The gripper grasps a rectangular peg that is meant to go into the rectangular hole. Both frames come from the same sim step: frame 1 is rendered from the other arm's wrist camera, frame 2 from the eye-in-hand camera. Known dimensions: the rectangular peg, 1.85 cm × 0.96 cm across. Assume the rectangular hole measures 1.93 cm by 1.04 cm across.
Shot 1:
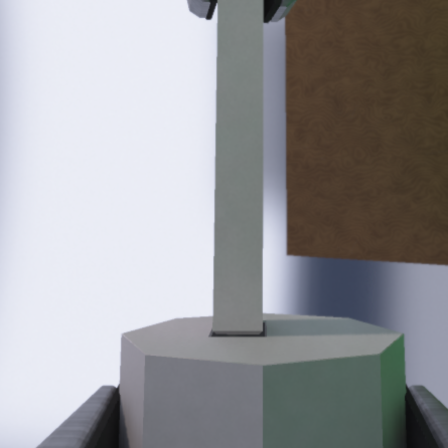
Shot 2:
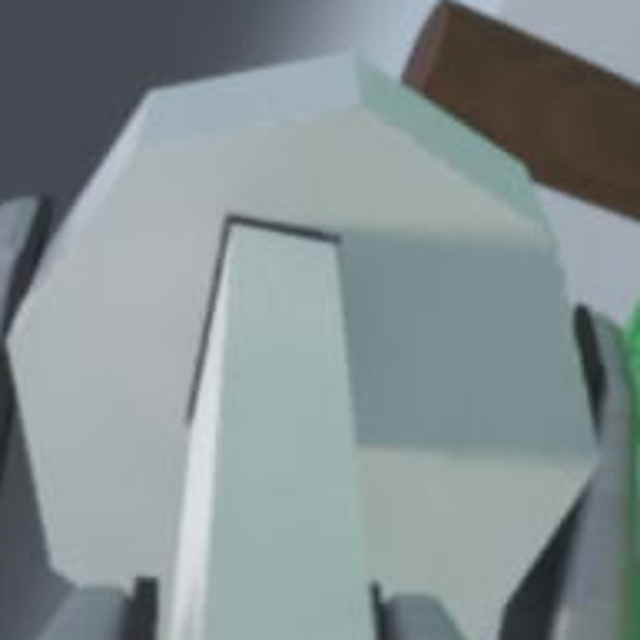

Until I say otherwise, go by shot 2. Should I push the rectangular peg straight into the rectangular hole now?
Yes. It's lined up and straight, so guide it straight in.
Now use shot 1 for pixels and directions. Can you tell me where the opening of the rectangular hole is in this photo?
(239, 328)
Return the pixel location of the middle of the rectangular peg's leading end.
(239, 327)
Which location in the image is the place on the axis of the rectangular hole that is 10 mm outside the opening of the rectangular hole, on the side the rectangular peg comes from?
(239, 277)
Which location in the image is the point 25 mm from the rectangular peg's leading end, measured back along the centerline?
(240, 203)
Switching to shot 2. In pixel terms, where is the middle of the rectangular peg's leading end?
(264, 331)
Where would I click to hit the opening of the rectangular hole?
(264, 330)
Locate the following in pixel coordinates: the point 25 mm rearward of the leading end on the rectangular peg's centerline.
(262, 430)
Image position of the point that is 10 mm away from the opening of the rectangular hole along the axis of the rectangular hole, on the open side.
(263, 367)
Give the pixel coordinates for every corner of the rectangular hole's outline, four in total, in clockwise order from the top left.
(228, 215), (340, 237), (299, 445), (188, 422)
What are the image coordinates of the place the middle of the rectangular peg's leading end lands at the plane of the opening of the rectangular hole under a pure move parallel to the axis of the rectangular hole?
(264, 331)
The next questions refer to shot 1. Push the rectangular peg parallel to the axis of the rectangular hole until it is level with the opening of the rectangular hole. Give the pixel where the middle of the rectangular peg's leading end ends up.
(239, 328)
